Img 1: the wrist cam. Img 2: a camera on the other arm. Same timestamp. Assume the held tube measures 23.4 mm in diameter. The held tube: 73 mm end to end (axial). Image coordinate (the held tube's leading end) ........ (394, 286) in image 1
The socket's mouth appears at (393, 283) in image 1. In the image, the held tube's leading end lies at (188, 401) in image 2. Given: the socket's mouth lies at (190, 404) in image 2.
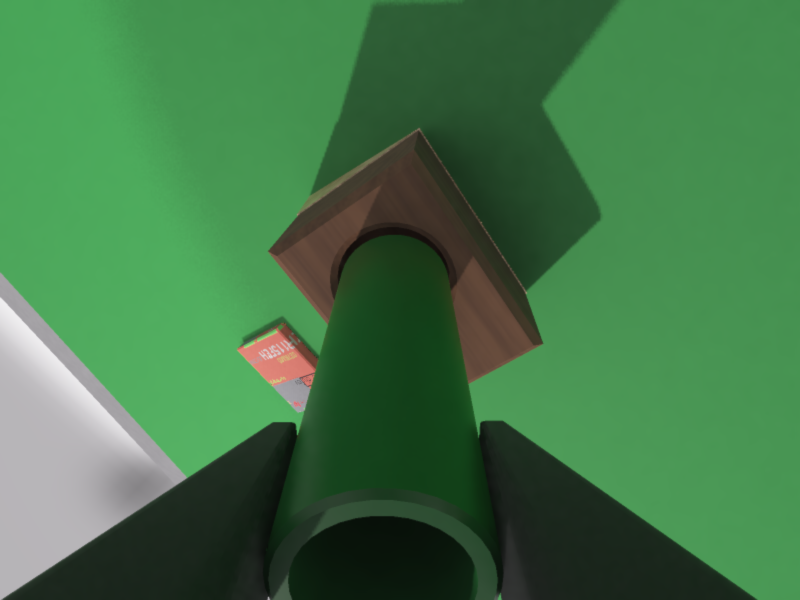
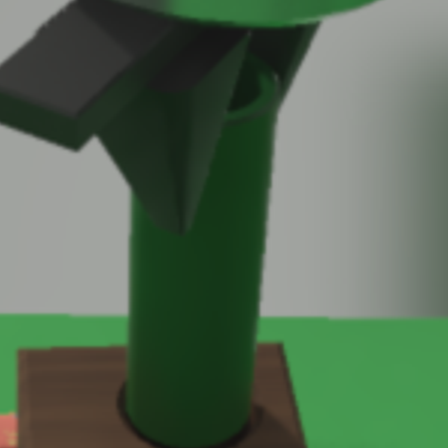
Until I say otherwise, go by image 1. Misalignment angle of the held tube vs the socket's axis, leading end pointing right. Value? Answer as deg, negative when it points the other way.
-3

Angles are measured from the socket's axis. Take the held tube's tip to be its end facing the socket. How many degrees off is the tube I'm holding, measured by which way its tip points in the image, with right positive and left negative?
-3°
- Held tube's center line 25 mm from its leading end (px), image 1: (392, 342)
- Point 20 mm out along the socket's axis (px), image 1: (385, 325)
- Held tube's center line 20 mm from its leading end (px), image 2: (193, 324)
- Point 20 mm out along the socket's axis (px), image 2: (198, 323)
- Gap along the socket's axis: 1 mm
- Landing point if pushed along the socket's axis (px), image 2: (188, 404)
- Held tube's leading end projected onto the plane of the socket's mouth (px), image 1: (395, 285)

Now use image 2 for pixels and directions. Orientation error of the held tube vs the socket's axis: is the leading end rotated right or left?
Right

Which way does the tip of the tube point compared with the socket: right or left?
Right
